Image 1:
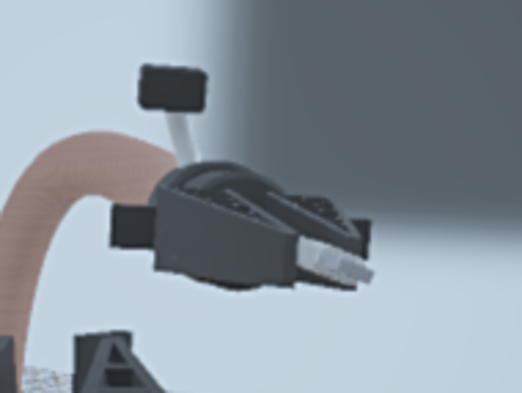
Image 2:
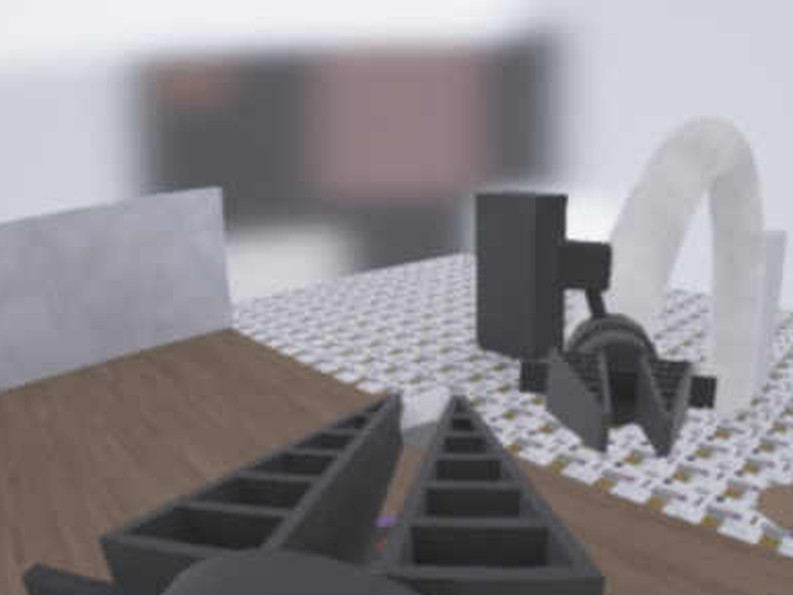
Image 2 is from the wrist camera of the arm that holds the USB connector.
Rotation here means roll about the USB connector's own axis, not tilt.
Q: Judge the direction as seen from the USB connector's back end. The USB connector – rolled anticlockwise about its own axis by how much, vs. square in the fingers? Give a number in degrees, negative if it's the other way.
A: 19
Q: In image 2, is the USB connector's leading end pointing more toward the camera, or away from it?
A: Away
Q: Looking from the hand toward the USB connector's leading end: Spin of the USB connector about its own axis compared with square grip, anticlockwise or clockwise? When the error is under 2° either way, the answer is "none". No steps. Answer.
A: Anticlockwise
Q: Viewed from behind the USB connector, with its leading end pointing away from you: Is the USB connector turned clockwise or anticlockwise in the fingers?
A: Anticlockwise
